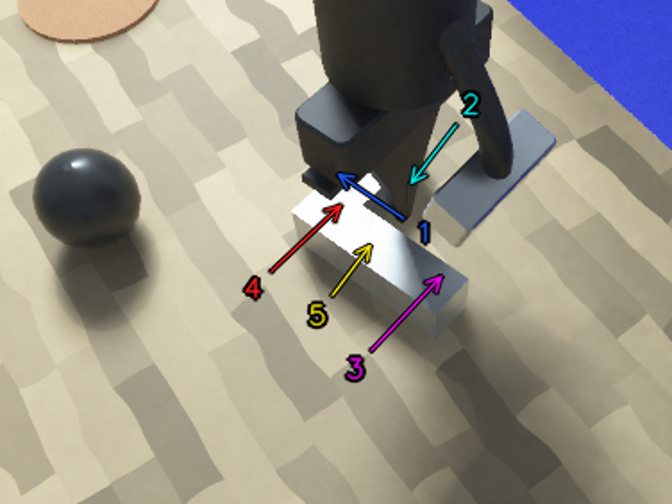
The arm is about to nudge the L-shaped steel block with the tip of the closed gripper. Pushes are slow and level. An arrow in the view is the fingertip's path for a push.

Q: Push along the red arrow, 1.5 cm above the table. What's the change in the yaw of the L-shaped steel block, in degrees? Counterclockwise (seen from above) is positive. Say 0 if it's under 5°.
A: -25
